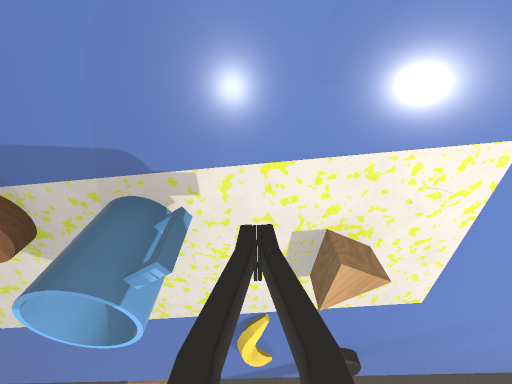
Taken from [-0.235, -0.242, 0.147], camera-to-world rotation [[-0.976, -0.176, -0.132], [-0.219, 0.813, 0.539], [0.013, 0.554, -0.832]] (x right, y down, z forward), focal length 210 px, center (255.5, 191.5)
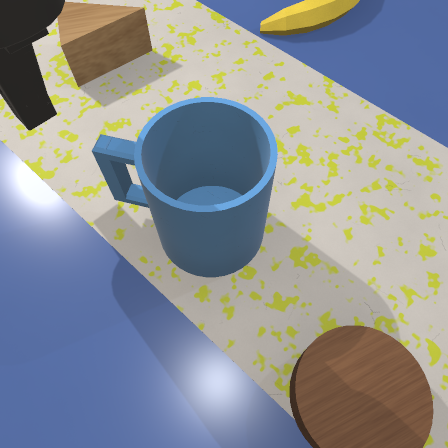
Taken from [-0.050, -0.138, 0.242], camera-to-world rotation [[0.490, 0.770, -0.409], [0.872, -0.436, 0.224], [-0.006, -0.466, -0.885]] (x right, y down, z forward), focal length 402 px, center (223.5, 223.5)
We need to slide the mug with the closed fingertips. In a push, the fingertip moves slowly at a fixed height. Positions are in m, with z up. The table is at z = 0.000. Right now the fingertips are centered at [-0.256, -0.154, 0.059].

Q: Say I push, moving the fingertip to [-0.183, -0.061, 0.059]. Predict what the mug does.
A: It slides, and turns clockwise by about 45° (seen from above).

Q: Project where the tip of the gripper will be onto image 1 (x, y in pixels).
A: [139, 306]

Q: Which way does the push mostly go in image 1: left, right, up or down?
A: left

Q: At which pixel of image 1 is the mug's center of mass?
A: [128, 255]
